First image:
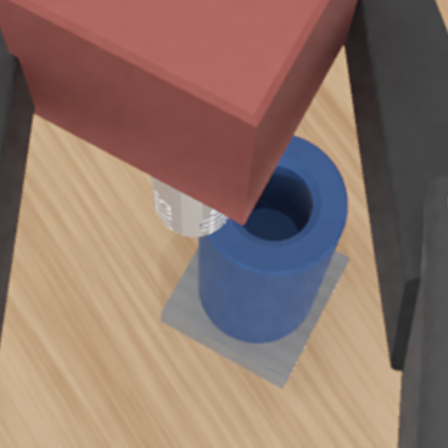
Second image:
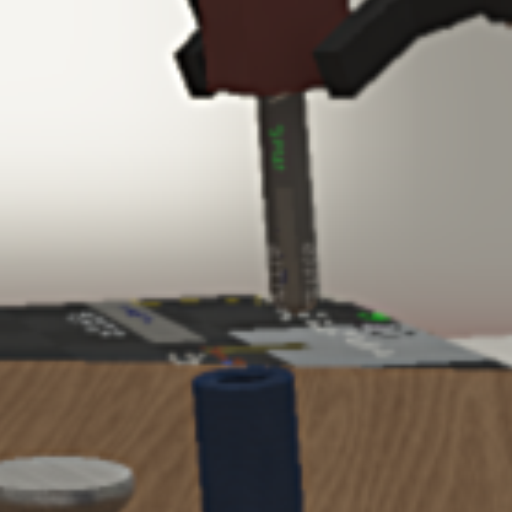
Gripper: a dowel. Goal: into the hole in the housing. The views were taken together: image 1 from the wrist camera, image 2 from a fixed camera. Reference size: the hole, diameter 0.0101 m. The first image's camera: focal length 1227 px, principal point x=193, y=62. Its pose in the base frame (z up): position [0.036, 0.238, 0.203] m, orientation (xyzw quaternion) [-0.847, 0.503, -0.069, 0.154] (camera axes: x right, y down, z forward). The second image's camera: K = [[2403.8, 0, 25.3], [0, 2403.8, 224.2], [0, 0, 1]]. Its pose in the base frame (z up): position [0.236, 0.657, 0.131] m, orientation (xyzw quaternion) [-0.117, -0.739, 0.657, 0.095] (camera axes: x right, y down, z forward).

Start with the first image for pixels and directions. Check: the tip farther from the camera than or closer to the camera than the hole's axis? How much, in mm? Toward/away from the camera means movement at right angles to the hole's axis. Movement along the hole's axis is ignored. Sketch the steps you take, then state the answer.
The first image: tip at x=194, y=207, hole at x=273, y=200
The second image: tip at x=296, y=313, hole at x=242, y=376
Let g be the gap along the axis, d the offset away from the first image's camera, and s the offset to the right in the first image
s ≈ -9.6 mm
In the first image it looks -2.7 mm out along the axis: 0.3 g + 0.95 d + 0.1 s = -2.7
In the second image it looks 10.7 mm out along the axis: 0.98 g - 0.15 d + 0.15 s = 10.7
Solving: g = 11.5 mm, d = -5.5 mm
Answer: closer, 5.5 mm

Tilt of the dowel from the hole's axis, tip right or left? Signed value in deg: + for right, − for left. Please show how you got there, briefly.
Tip at x=194, y=207
50 mm back along its center line: x=194, y=26
If it were straight, that would be at x=194, y=26
The difference has a component of 0.0 px left
At about 12.59 px/mm, that's 0.0 / 12.59 = 0.0 mm
Its rear end leans asin(0.0 / 50) = 0° that way
Answer: 0
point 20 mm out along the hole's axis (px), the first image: x=284, y=148
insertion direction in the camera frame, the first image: [0.00, 0.40, 0.92]
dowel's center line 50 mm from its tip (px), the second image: x=276, y=39
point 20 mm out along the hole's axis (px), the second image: x=234, y=269
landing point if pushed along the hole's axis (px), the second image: x=300, y=375
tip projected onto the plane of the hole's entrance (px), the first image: x=194, y=234
